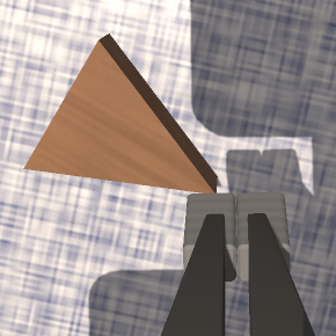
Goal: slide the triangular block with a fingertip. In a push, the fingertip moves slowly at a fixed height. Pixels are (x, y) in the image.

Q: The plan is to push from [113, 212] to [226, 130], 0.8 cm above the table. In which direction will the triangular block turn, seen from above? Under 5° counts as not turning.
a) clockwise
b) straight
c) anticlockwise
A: c
